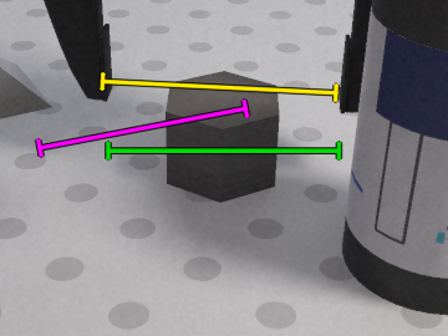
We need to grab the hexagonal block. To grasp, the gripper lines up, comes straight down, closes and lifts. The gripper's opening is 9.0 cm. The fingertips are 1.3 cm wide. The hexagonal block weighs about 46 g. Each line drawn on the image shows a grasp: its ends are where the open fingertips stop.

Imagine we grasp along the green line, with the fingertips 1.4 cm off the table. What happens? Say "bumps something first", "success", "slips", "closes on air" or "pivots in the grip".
success
